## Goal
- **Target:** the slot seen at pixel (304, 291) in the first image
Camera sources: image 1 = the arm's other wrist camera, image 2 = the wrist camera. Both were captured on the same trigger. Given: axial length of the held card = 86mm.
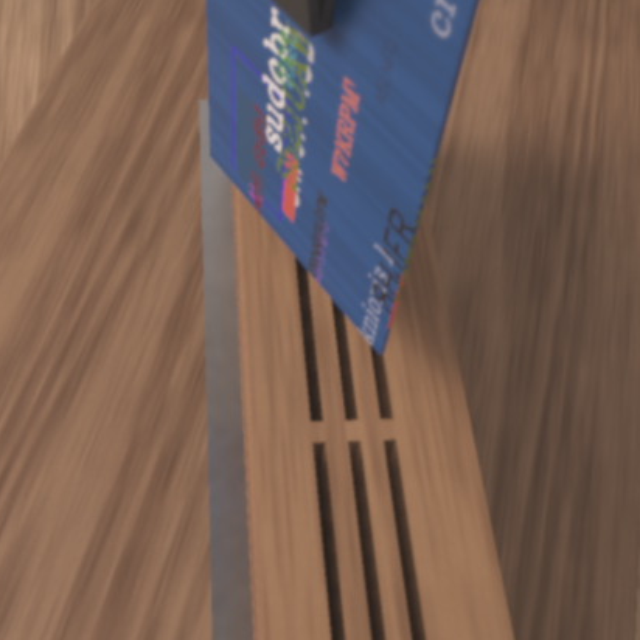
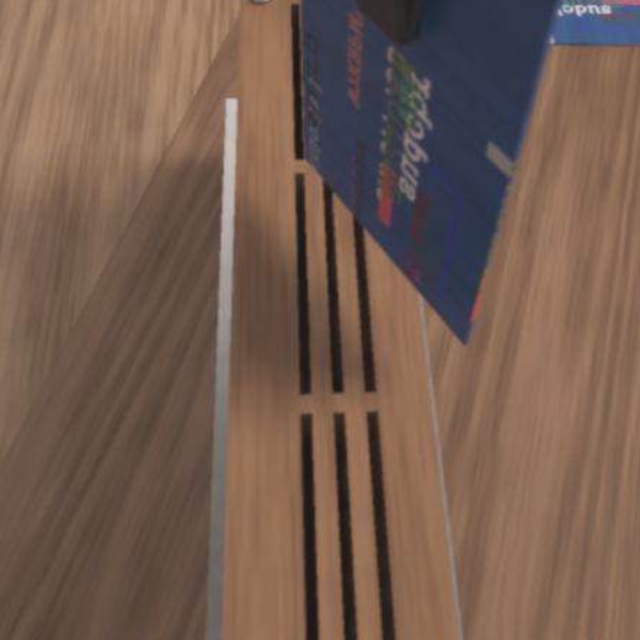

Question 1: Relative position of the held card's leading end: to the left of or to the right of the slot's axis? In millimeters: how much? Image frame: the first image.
3.4 mm left

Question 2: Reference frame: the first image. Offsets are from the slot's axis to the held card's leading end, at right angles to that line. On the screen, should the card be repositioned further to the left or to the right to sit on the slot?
It should be repositioned further to the right.

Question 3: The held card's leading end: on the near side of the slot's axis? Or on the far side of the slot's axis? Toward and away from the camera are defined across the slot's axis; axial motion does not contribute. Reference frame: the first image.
Far side

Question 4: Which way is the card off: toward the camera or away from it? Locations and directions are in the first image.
Away from the camera, 1.2 mm.

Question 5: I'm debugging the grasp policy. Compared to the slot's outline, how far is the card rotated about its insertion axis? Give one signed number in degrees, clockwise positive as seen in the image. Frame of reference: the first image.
-31°

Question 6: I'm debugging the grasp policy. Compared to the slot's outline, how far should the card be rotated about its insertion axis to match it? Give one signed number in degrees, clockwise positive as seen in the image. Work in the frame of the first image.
31°

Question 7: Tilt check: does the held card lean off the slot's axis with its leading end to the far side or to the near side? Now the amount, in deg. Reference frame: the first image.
0°

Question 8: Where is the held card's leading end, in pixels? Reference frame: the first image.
(290, 247)

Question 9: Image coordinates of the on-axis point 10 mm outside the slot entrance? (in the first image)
(307, 261)

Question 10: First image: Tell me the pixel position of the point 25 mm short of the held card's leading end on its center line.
(298, 157)

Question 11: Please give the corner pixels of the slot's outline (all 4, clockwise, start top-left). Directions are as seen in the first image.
(287, 182), (298, 182), (323, 420), (310, 421)

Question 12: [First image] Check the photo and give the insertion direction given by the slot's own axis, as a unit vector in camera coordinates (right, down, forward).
[0.00, 0.58, 0.82]

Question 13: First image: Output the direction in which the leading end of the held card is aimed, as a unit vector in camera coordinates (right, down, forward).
[0.00, 0.58, 0.82]

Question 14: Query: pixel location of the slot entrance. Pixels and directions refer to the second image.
(361, 272)

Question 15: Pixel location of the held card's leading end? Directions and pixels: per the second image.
(380, 245)

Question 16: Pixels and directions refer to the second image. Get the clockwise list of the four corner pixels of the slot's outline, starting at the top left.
(349, 172), (359, 172), (376, 391), (364, 391)

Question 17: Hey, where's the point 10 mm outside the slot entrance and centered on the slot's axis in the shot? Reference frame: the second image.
(363, 244)

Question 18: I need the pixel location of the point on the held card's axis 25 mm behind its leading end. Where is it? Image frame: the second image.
(388, 160)

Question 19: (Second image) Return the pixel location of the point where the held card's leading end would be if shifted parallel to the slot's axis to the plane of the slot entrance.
(377, 279)

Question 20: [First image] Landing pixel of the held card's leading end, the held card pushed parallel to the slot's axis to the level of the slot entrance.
(287, 283)

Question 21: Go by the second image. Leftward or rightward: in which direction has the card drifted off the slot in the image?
Rightward

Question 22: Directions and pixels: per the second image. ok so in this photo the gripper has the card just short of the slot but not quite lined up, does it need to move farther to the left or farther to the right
farther to the left
